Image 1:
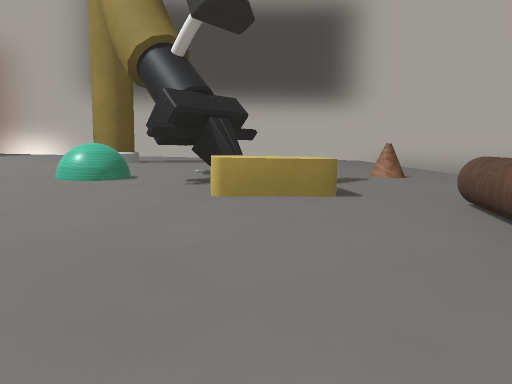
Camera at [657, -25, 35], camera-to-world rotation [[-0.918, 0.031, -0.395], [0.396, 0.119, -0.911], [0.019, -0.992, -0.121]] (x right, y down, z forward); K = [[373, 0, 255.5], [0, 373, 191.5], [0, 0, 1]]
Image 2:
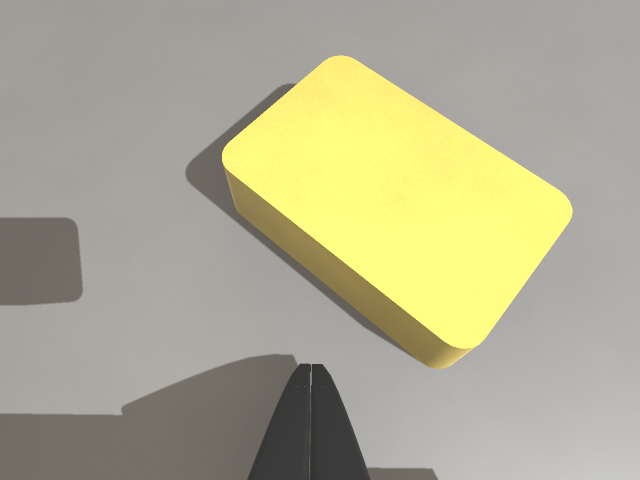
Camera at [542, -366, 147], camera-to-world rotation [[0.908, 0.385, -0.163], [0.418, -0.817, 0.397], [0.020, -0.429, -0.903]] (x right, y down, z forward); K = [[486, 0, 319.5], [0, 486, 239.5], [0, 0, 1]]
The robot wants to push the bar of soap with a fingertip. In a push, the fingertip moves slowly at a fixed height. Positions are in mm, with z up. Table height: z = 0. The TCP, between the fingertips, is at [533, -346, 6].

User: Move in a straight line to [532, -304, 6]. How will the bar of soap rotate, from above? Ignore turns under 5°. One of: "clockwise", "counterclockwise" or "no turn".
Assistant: no turn

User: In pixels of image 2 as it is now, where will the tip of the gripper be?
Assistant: [363, 259]

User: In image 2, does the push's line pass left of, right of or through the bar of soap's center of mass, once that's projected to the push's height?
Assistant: Through it

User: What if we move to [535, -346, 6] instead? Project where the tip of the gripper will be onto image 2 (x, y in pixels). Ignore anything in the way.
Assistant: [316, 386]
